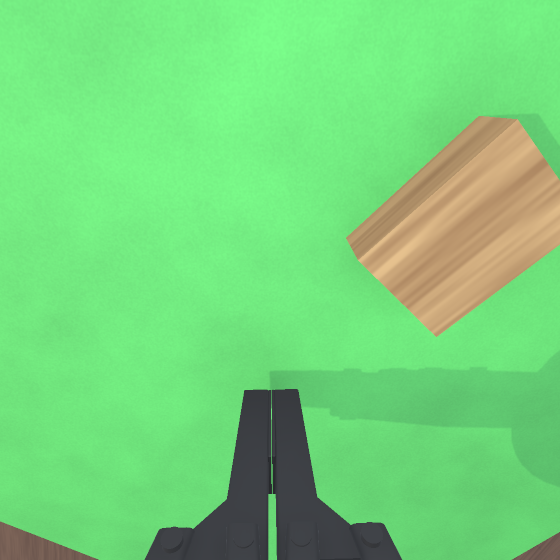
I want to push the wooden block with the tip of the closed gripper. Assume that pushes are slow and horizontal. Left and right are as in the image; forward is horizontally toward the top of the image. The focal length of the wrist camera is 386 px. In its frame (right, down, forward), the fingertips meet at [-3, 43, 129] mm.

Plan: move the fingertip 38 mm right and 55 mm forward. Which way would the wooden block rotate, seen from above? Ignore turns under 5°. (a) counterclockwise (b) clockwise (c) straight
b
